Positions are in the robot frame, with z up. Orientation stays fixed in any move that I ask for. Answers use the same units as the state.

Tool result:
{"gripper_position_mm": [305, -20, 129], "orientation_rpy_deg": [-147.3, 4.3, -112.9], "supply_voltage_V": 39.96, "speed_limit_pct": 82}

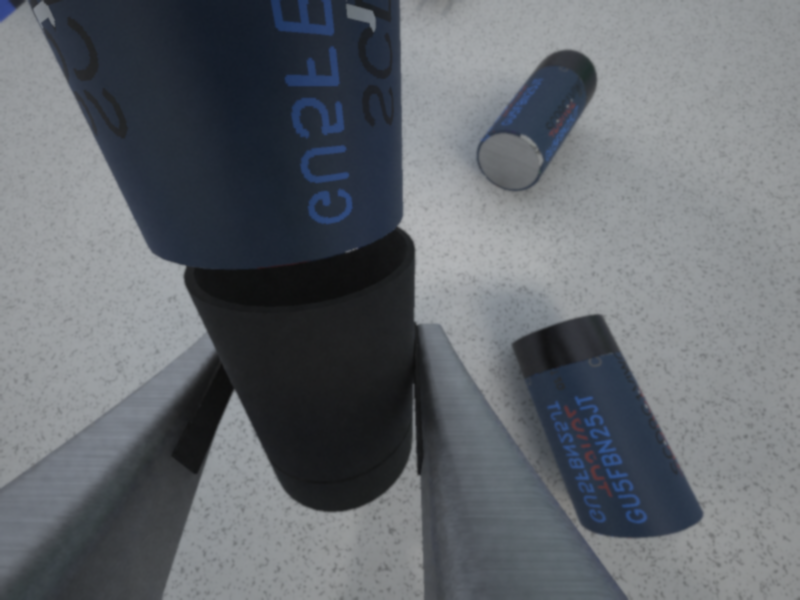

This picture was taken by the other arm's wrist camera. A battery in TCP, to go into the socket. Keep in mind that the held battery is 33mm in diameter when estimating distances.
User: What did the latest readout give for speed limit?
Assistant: 82%
